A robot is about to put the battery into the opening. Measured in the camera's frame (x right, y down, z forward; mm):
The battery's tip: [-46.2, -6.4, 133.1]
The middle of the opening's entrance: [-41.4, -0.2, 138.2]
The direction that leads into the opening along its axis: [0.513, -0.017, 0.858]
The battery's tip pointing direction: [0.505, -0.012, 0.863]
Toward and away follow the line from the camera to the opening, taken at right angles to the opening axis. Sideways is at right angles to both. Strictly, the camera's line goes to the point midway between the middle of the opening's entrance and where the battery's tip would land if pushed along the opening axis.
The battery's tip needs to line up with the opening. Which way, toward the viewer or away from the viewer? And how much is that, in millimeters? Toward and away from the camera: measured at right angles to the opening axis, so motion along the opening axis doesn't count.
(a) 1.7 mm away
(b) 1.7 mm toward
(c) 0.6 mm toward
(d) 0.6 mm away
b

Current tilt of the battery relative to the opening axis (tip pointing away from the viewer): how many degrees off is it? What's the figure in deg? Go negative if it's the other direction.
0

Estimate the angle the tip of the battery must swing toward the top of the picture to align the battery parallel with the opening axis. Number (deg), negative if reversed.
0

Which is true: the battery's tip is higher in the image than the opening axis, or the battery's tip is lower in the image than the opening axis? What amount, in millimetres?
higher, 6.3 mm
